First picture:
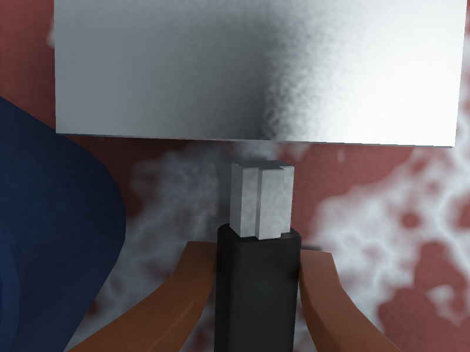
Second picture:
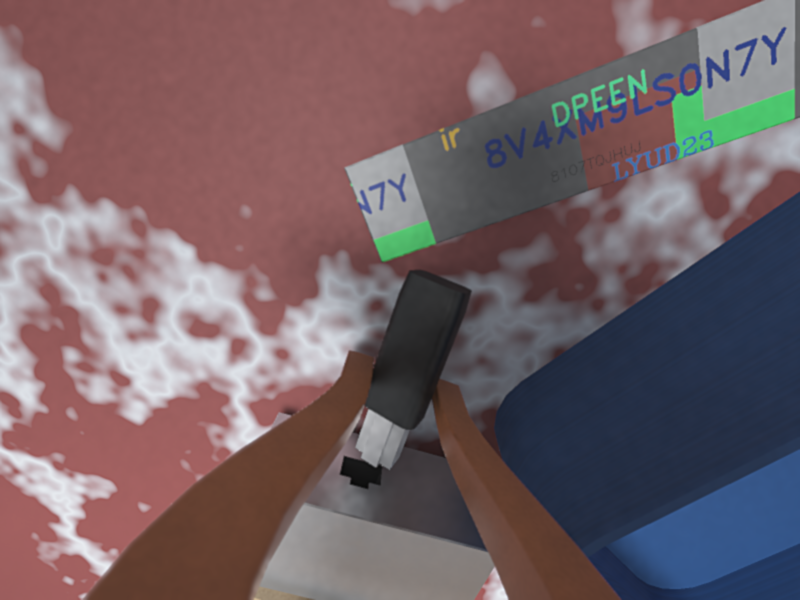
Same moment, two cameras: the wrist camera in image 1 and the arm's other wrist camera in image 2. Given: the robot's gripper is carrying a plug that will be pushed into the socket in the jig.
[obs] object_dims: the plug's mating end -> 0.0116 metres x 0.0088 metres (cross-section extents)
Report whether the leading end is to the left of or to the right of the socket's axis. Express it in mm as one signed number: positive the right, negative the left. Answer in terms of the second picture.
+2

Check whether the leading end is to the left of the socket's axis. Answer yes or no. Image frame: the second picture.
no

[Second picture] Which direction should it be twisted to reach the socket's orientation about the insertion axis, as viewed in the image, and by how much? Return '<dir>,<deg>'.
counterclockwise,25

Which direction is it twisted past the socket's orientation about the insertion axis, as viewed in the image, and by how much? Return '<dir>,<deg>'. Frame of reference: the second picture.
clockwise,25

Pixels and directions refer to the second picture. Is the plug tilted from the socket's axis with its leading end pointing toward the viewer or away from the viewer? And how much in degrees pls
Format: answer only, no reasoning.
toward, 7 degrees

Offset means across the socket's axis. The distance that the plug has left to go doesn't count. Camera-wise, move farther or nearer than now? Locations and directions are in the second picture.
Nearer

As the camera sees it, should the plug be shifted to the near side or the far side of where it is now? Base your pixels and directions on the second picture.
the near side
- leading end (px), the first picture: (262, 163)
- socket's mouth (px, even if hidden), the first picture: (277, 139)
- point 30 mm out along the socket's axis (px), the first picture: (272, 280)
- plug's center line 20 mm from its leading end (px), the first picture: (258, 251)
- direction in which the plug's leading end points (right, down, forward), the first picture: [0.04, -0.97, -0.24]
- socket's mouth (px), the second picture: (361, 470)
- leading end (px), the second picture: (377, 453)
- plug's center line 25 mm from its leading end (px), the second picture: (404, 379)
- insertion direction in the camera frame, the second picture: [-0.30, 0.89, 0.35]
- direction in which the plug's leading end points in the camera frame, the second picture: [-0.32, 0.92, 0.23]
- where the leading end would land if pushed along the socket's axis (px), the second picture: (372, 466)
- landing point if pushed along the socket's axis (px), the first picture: (263, 139)
